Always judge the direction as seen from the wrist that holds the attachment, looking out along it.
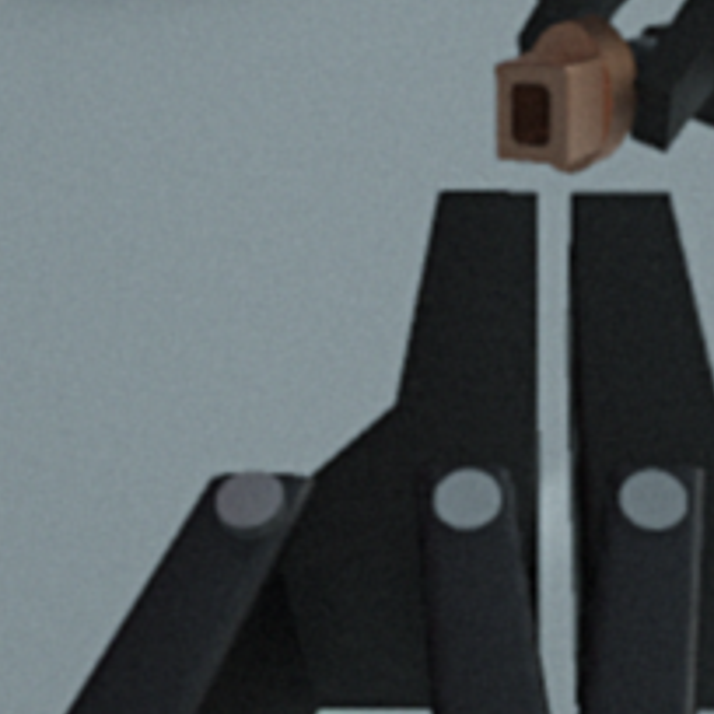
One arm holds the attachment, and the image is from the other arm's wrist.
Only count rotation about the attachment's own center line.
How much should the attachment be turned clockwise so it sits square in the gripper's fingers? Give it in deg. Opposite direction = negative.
-17
